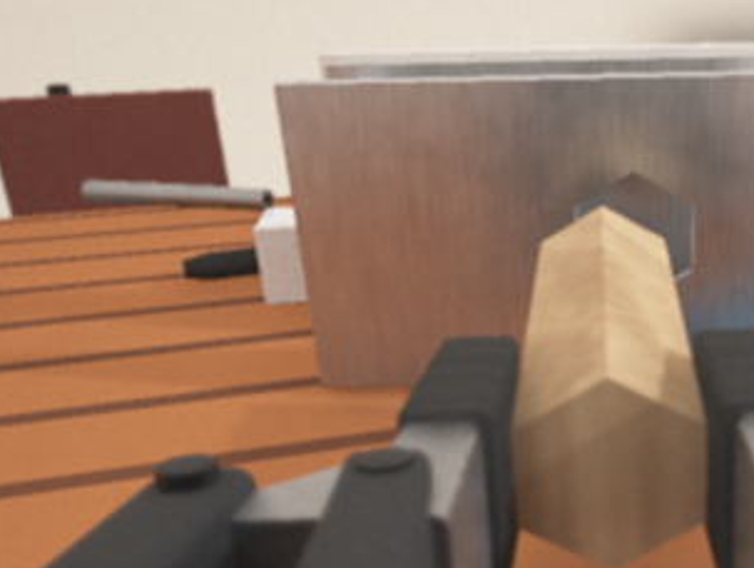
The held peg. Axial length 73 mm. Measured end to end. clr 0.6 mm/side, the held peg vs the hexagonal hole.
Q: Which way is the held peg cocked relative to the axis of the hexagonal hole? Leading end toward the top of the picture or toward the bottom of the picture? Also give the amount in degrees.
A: 2° up
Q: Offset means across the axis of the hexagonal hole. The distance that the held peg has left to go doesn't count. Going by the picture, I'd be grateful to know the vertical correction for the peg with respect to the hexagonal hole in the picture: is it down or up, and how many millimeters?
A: Up, 1.7 mm
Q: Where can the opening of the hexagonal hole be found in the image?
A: (634, 239)
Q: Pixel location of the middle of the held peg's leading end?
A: (603, 275)
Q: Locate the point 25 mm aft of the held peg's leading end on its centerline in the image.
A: (605, 325)
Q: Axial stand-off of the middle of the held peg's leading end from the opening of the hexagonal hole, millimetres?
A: Can't tell exactly from nearly end-on: probably 16 to 36 mm. A look from the side would help.
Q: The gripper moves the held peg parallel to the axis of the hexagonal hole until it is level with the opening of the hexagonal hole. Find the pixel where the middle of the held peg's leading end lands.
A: (607, 247)
